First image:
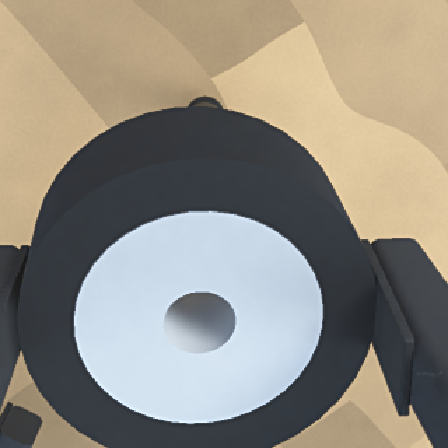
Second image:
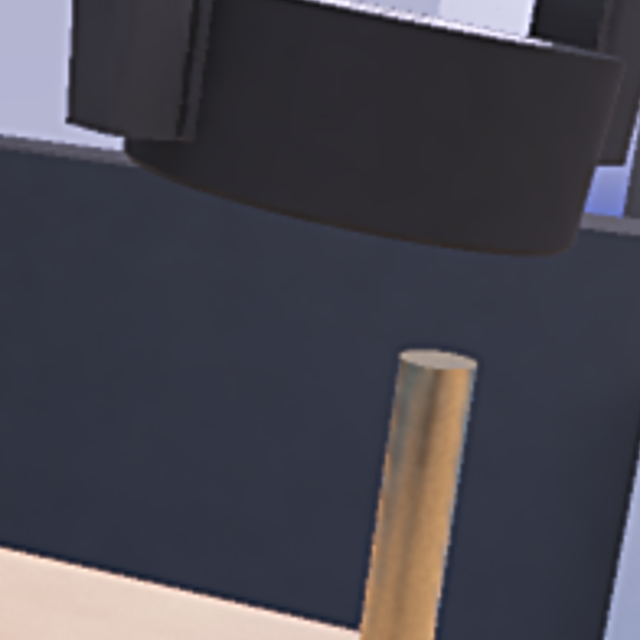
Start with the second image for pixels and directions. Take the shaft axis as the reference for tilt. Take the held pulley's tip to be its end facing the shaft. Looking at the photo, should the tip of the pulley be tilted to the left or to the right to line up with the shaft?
To the right.

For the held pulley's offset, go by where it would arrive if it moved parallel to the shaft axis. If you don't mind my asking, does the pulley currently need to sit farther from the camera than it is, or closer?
closer

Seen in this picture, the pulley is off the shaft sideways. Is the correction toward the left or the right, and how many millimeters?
Toward the right, 12.6 mm

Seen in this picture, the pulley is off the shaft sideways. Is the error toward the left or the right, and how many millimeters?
Toward the left, 12.6 mm
